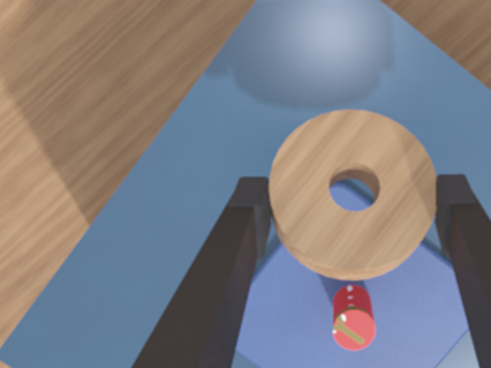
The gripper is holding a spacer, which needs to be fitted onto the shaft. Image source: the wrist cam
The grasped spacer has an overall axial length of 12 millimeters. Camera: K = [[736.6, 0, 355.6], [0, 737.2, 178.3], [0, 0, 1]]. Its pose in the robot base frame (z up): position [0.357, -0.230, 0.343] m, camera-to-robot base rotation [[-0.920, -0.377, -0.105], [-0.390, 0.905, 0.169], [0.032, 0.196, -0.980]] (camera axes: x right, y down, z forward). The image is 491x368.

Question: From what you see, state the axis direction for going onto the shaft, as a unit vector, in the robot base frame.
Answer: [0.00, 0.00, -1.00]
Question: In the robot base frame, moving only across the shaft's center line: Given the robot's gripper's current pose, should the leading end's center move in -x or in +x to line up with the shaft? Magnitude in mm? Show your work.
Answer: Move right ≈ -1.9 mm, along [-0.89, -0.46, 0.00]
Move away from the camera ≈ 40.6 mm, along [-0.46, 0.89, 0.00]
x: -1.9 × -0.89 + 40.6 × -0.46 = -17.0 mm
So: -x, 17.0 mm
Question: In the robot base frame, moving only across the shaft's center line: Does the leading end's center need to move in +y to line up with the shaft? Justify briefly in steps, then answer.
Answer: Move right ≈ -1.9 mm, along [-0.89, -0.46, 0.00]
Move away from the camera ≈ 40.6 mm, along [-0.46, 0.89, 0.00]
y: -1.9 × -0.46 + 40.6 × 0.89 = 37.0 mm
So: yes
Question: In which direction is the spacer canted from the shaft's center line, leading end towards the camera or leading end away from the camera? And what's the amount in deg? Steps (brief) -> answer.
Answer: Leading end at (350, 201)
10 mm back along its center line: (353, 188)
If it were straight, that would be at (351, 210)
The difference has a component of 19.9 px towards the camera
At about 3.91 px/mm, that's 19.9 / 3.91 = 5.1 mm
Its tail end leans asin(5.1 / 10) = 31° that way, so its leading end points away from the camera
So: away, 31°
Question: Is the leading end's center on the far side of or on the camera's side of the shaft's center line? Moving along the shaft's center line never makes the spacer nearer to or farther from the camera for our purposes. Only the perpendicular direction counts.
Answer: camera's side
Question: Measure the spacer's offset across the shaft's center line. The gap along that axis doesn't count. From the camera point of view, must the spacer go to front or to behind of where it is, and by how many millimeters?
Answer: To behind, 40.6 mm
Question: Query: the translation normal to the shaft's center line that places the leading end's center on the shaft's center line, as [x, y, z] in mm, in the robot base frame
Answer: [-17.1, 36.9, 0.0]
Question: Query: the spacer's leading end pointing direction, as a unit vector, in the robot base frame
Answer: [-0.13, 0.51, -0.85]
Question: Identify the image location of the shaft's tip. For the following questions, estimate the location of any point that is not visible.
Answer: (354, 330)
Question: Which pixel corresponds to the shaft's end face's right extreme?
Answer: (375, 328)
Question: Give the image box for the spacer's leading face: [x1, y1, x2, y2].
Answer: [269, 128, 428, 280]
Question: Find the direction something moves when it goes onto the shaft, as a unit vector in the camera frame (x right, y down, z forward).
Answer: [-0.03, -0.20, 0.98]
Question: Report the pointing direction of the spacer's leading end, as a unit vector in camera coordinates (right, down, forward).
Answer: [-0.10, 0.34, 0.93]
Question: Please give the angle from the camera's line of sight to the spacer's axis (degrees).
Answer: 19°
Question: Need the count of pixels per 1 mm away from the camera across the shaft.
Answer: 3.3
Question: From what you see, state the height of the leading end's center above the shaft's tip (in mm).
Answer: 11.0 mm
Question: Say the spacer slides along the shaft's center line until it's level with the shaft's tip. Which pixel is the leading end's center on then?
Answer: (349, 192)
